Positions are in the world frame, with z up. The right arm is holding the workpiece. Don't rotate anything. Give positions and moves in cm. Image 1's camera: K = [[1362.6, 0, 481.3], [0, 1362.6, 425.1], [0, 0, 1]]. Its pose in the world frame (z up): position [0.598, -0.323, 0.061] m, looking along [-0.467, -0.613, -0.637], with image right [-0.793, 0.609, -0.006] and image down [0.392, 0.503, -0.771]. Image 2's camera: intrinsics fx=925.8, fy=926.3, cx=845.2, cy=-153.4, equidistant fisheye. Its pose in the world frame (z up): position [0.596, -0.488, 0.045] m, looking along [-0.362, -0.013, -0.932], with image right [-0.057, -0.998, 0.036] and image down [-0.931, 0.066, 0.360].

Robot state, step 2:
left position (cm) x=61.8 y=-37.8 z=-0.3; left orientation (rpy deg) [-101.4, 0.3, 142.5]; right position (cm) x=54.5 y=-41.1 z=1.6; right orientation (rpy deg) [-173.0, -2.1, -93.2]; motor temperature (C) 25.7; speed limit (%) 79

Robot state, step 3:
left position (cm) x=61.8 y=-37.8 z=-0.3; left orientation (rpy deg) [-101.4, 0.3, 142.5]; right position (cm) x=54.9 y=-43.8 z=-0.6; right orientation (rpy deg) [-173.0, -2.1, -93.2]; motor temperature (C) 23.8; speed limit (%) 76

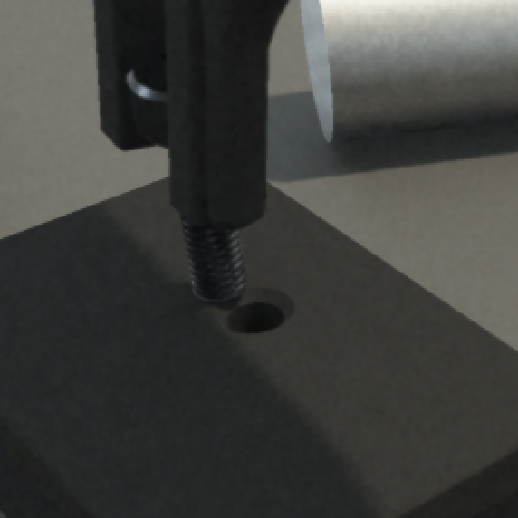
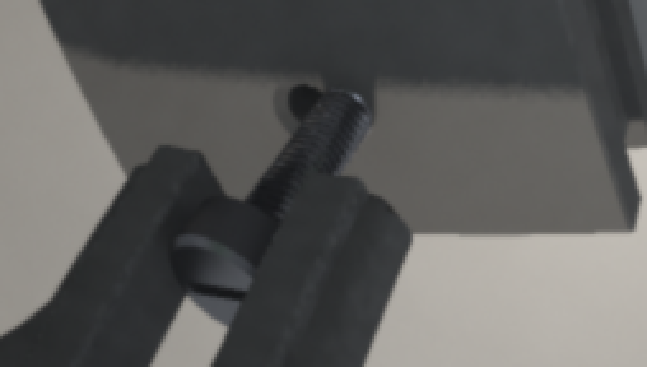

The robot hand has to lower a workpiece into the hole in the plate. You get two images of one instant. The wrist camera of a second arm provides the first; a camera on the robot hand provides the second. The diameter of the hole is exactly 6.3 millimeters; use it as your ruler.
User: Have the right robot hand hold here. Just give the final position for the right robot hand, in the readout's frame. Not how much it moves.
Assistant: x=54.9 y=-43.8 z=-0.6

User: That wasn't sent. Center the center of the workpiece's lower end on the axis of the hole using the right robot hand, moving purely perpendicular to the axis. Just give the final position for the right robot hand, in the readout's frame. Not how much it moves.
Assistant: x=54.8 y=-43.3 z=-0.6

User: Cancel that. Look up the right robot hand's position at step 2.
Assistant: x=54.5 y=-41.1 z=1.6

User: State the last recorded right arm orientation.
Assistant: [-173.0, -2.1, -93.2]
